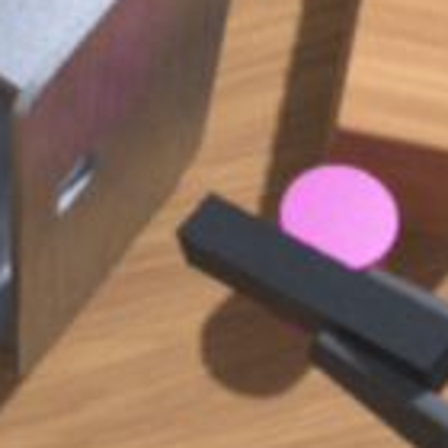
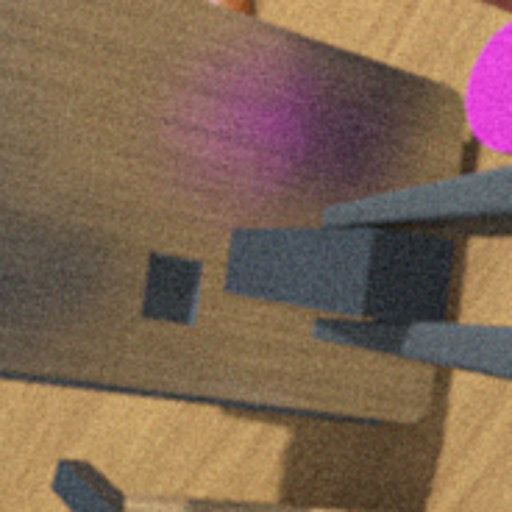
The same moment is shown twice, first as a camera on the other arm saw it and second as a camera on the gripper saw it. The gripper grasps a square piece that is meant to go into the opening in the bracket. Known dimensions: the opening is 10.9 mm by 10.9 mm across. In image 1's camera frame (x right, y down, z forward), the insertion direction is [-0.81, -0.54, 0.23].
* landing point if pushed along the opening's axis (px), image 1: (92, 160)
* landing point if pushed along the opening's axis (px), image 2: (176, 264)
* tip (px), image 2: (258, 264)
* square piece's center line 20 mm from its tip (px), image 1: (292, 279)
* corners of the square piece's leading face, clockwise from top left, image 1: (210, 191), (221, 224), (186, 263), (174, 231)
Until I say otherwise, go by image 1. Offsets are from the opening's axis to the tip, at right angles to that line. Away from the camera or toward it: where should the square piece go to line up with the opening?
Toward it
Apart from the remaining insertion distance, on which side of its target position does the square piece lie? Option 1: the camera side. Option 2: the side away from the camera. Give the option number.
2
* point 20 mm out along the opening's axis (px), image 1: (175, 239)
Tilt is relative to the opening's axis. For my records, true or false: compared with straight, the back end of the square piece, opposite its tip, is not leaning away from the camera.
True
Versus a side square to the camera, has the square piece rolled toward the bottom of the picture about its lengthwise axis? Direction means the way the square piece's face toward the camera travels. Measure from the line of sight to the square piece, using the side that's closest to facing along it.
no
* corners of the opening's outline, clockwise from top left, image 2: (149, 250), (203, 261), (195, 326), (140, 317)
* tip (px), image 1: (198, 227)
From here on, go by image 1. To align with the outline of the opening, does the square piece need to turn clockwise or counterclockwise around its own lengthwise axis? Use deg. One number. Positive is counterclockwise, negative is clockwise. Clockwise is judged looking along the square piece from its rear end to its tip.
-2
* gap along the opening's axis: 22 mm
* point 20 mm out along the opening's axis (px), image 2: (247, 291)
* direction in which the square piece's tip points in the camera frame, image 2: [-0.22, -0.07, 0.97]
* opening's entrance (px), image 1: (78, 177)
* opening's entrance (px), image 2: (172, 289)
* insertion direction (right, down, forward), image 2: [-0.54, -0.03, 0.84]
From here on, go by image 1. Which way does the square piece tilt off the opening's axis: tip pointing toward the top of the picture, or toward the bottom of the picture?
down
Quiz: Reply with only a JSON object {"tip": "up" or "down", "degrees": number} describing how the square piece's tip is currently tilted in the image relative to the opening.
{"tip": "down", "degrees": 3}
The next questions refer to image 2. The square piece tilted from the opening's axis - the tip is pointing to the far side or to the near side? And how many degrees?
19° to the far side
